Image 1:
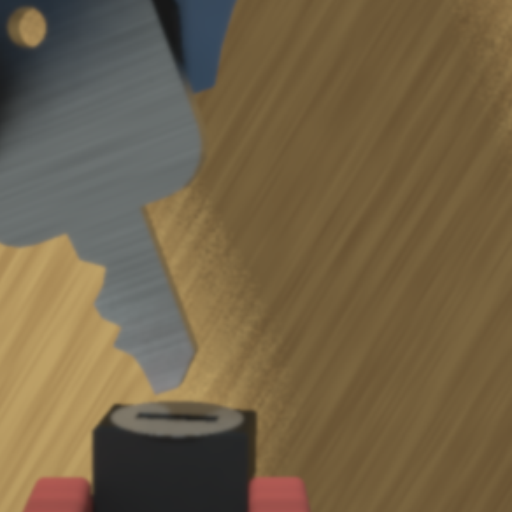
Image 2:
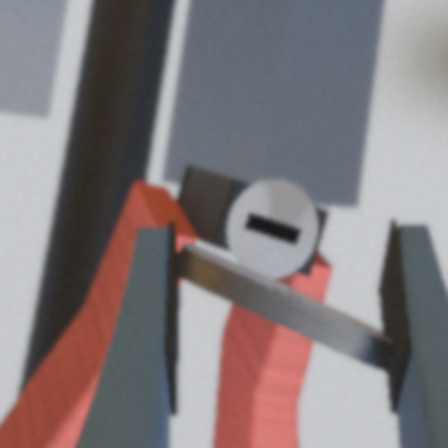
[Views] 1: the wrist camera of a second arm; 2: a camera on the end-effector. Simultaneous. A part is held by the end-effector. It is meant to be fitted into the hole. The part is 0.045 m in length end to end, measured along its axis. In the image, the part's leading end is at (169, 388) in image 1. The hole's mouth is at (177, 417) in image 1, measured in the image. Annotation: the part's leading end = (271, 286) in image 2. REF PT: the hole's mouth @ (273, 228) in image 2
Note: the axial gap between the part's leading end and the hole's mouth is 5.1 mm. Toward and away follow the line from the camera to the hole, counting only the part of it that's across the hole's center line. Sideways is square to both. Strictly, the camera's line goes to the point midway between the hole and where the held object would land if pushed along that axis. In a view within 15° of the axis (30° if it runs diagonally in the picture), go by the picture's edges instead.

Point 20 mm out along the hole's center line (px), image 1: (179, 238)
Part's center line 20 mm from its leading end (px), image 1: (100, 208)
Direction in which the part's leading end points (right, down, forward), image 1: [0.34, 0.94, 0.08]
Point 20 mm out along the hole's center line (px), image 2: (329, 251)
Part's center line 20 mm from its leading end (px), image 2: (276, 295)
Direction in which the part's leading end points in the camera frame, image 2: [0.00, 0.20, 0.98]
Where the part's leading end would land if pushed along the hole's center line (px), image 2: (258, 279)
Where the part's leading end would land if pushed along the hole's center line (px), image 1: (168, 436)
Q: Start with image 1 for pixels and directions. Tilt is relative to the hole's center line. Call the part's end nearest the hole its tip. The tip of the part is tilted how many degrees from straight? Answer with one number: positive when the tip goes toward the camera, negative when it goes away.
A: +4.6°
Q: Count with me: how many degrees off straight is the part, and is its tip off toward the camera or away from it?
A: 4.6 degrees, toward the camera.
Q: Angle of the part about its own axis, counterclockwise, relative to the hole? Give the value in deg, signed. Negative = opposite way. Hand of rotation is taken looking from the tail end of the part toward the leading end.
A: -6.0
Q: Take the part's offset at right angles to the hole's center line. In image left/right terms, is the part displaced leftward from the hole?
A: Yes
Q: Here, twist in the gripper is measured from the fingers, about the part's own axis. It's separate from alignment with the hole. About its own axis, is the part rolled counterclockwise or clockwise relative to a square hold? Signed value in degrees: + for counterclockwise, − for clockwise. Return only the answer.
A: -24.4
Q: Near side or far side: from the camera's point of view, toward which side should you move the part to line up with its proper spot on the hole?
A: Far side
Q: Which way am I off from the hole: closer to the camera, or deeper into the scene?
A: Closer to the camera.
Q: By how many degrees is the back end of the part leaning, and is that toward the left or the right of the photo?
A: 21.2°, toward the left.
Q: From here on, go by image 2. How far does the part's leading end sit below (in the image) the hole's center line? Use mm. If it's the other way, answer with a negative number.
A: +7.5
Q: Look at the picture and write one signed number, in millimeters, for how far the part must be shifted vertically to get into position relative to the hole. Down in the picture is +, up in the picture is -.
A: -7.5 mm
